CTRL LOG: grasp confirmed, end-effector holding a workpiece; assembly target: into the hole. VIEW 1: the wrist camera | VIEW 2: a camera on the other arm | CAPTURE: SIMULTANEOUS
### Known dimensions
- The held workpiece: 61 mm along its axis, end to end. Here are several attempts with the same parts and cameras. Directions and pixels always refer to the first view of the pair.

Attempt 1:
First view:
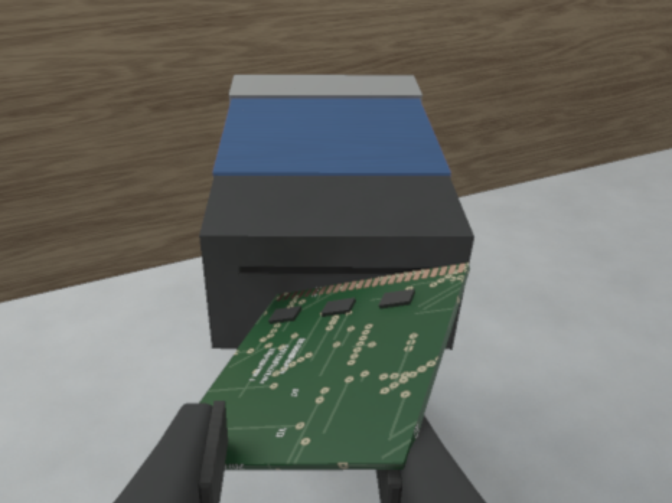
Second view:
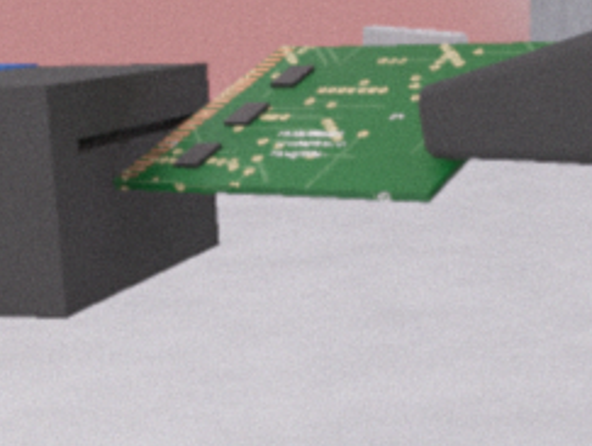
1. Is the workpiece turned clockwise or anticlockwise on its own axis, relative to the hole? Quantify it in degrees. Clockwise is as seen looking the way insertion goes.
22.9 degrees anticlockwise
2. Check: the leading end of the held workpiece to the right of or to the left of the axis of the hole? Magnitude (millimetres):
6.3 mm right
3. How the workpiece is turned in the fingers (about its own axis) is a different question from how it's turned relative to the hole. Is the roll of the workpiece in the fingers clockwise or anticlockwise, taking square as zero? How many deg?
22.7 degrees anticlockwise
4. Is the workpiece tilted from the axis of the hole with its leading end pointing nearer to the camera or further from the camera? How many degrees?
3.8 degrees further
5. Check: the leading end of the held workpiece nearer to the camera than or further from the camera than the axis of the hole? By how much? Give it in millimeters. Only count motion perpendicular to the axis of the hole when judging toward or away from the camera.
1.4 mm nearer
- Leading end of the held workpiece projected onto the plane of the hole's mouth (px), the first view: (363, 263)
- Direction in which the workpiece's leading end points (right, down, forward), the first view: [0.35, -0.58, 0.73]

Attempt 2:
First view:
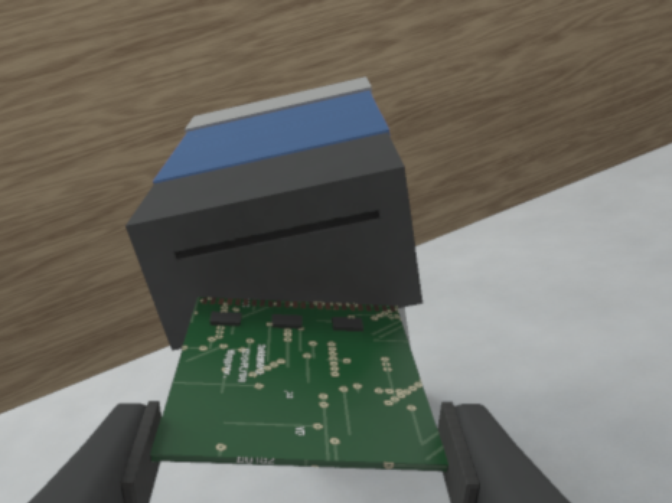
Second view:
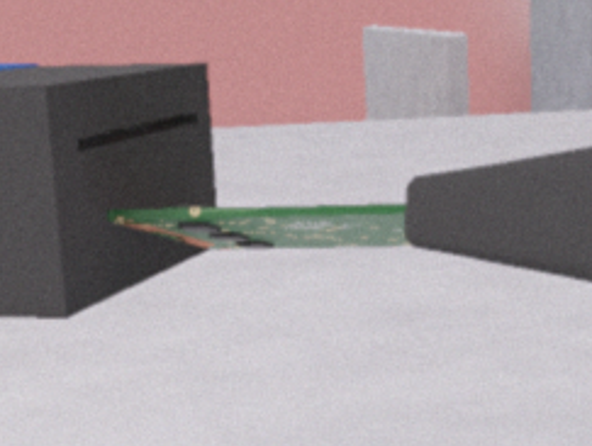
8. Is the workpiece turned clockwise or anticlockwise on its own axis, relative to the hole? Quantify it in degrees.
15.4 degrees clockwise
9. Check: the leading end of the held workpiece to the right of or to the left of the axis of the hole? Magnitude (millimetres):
6.4 mm right
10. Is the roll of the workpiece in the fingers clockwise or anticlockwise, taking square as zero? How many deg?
3.0 degrees clockwise
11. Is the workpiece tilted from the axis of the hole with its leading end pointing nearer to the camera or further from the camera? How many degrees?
1.4 degrees further
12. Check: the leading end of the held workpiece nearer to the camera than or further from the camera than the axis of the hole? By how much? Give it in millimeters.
16.7 mm further
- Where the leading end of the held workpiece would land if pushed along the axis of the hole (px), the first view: (297, 300)
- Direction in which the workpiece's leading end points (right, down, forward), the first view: [-0.01, -0.49, 0.87]

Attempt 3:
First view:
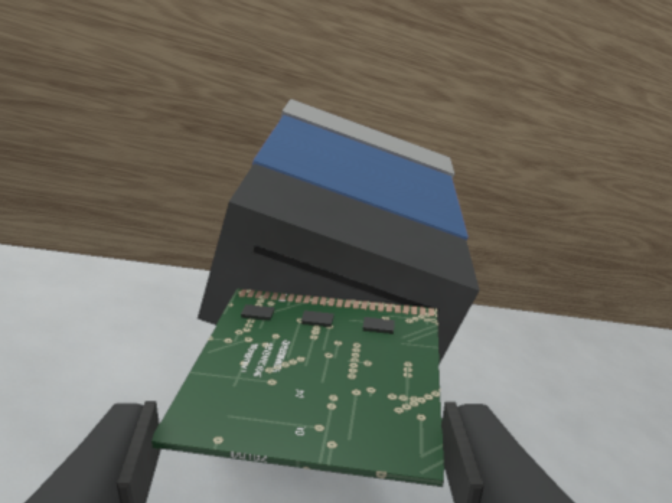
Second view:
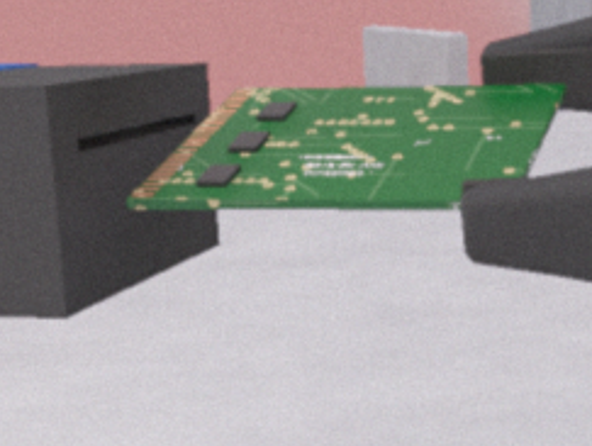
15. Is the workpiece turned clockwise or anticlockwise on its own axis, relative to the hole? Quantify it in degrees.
16.2 degrees anticlockwise
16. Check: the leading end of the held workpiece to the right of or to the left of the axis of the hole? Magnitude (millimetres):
2.0 mm left
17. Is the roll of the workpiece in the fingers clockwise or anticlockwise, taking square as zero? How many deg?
1.8 degrees clockwise
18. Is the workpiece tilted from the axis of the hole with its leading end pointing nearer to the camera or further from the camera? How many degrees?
0.6 degrees further
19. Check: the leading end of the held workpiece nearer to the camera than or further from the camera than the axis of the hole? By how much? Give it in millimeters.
1.8 mm further
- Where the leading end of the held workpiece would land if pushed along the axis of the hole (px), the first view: (337, 286)
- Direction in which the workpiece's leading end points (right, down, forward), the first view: [0.16, -0.50, 0.85]
